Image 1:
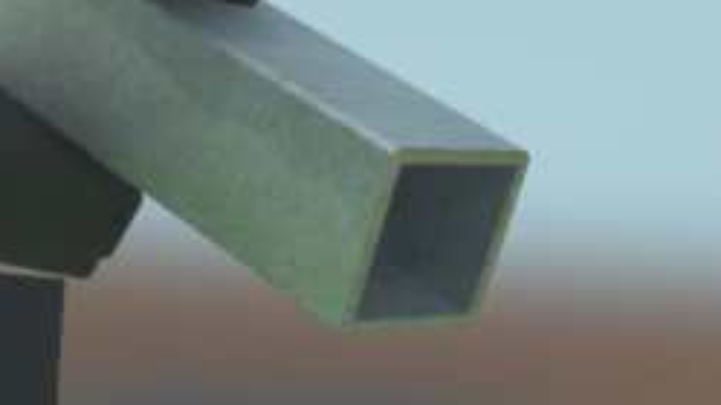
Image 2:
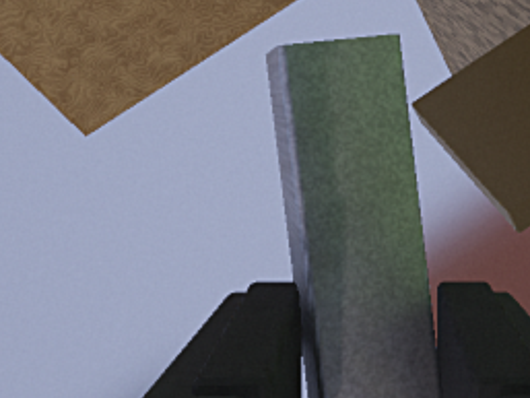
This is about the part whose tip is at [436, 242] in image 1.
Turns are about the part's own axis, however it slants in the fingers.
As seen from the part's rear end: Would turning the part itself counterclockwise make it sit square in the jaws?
yes
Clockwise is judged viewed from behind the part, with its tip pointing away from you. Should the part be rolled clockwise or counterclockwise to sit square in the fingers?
counterclockwise
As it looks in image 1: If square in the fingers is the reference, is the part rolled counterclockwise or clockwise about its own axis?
counterclockwise
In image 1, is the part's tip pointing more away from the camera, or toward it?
toward
